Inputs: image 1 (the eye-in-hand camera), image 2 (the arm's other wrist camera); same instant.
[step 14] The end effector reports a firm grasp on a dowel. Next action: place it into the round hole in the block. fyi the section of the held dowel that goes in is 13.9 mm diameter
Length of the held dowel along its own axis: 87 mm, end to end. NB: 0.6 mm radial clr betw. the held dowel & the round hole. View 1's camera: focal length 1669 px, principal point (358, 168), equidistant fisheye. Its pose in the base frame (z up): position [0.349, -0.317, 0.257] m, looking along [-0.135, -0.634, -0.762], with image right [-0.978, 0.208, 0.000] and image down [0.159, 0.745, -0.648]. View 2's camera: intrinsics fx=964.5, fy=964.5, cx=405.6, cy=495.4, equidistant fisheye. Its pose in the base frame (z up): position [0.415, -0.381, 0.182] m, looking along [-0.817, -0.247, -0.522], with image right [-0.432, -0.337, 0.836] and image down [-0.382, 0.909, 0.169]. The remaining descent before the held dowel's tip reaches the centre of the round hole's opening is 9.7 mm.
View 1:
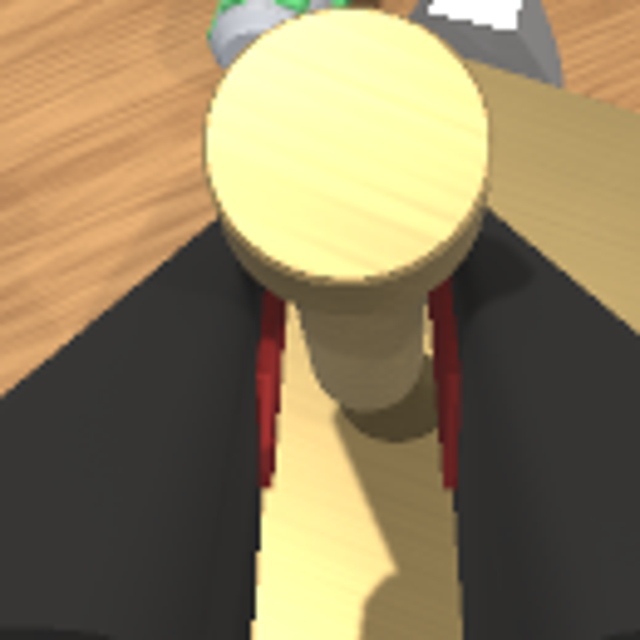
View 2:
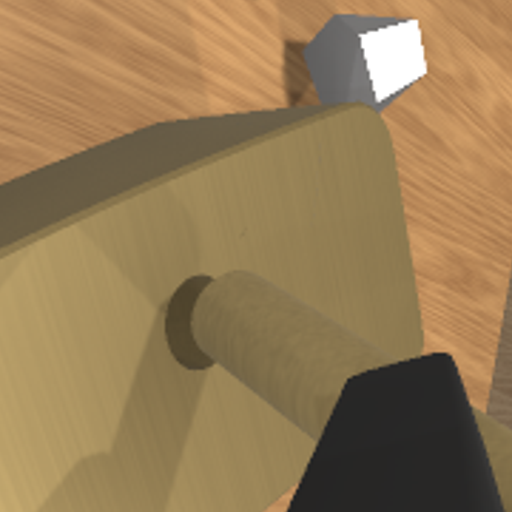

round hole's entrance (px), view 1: (395, 393)
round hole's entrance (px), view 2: (200, 322)
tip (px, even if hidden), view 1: (366, 357)
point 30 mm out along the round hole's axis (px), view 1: (400, 252)
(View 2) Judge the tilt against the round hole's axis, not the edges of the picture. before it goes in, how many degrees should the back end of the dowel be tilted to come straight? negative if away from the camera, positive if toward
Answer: -16.4°
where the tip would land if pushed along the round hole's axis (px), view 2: (185, 310)
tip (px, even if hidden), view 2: (230, 313)
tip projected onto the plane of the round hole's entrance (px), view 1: (366, 399)
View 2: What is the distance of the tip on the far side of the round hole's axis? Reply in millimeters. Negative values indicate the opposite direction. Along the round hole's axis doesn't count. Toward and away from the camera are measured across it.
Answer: -3.5
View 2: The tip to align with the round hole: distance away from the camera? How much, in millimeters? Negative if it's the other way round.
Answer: 3.5
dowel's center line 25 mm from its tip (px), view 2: (321, 376)
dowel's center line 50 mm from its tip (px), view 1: (357, 260)
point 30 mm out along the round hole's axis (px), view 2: (355, 335)
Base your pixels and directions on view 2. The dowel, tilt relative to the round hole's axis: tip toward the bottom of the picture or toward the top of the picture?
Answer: up
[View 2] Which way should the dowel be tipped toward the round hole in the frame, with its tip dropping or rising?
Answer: dropping
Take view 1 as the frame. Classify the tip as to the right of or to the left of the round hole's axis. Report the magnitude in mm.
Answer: left, 3.8 mm
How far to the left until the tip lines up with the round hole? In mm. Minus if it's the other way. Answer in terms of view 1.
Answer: -3.8
